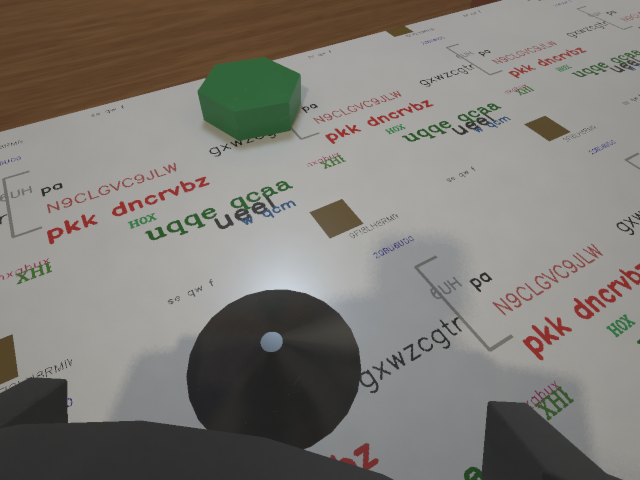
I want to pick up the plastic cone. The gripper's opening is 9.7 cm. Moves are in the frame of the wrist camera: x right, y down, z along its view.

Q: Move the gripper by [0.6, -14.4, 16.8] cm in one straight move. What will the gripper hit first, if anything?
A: The hexagonal block

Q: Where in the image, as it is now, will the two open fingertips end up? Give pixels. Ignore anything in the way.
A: [236, 79] and [389, 85]

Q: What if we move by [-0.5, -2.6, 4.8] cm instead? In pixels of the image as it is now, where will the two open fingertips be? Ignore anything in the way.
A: [136, 285] and [415, 298]

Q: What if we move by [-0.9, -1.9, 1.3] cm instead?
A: [61, 326] and [429, 345]

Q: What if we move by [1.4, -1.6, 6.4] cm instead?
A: [203, 306] and [455, 318]

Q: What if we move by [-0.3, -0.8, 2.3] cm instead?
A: [105, 356] and [442, 373]
